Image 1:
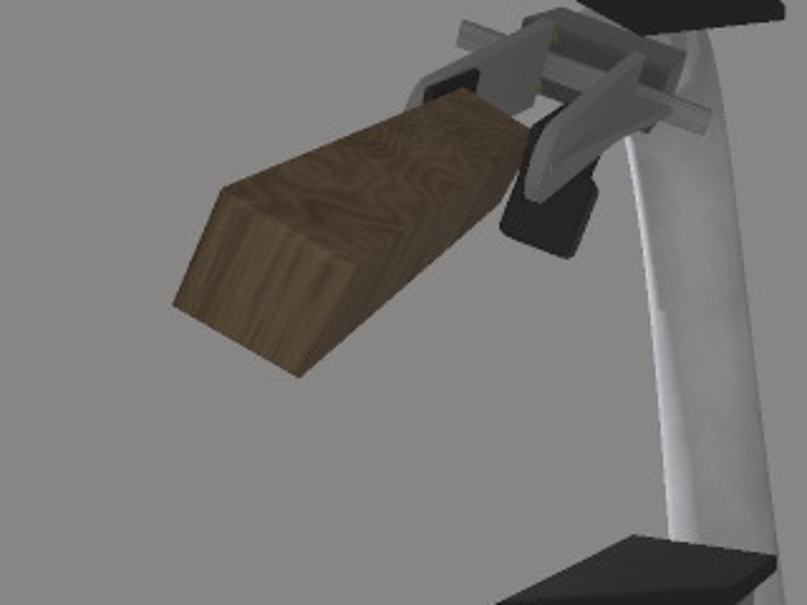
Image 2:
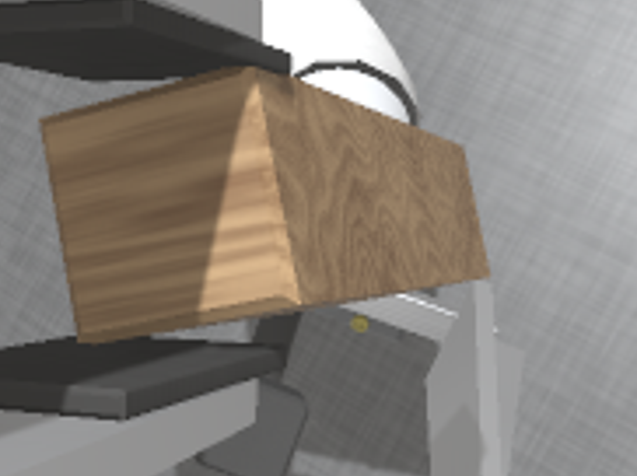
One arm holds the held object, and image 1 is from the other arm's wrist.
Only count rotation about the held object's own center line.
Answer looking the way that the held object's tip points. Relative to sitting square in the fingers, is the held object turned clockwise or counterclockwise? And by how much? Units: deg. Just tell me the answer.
13° counterclockwise

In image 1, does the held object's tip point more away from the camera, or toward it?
toward
